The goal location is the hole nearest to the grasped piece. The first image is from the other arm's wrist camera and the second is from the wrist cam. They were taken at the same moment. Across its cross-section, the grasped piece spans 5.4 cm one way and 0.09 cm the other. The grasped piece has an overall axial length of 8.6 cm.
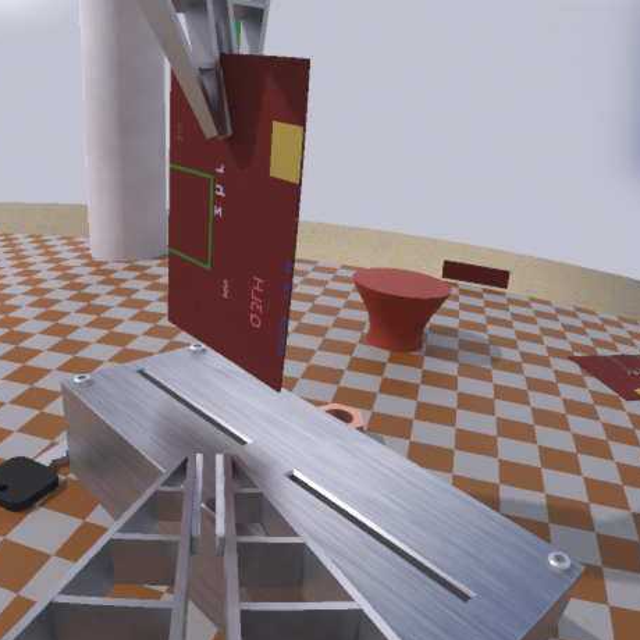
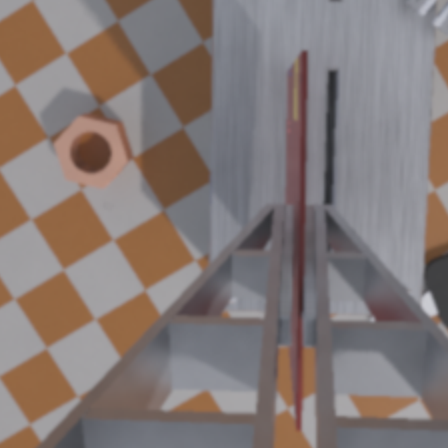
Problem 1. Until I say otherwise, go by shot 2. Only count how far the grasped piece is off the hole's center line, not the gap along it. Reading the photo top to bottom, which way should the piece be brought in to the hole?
Toward the bottom

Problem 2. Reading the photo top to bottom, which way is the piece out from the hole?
Toward the top

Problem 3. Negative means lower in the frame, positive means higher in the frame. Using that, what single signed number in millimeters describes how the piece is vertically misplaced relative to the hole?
+1.0 mm

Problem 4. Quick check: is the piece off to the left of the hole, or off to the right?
It's off to the left.

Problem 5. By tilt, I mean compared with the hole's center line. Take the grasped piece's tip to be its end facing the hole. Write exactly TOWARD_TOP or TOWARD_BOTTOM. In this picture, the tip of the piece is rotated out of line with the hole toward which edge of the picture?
TOWARD_BOTTOM

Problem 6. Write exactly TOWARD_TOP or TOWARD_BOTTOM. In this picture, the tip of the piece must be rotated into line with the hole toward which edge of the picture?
TOWARD_TOP
